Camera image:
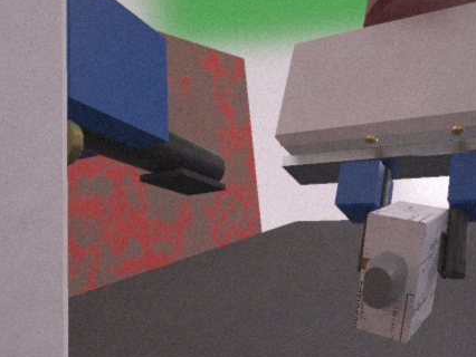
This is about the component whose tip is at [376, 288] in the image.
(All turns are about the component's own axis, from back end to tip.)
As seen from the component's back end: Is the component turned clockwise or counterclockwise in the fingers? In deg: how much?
Counterclockwise, 11.0°
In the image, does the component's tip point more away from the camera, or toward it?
Toward
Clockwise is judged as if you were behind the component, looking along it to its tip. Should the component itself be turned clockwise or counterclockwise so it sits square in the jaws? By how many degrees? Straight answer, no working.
Clockwise, 11.0°
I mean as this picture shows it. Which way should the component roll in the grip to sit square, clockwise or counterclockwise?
Counterclockwise
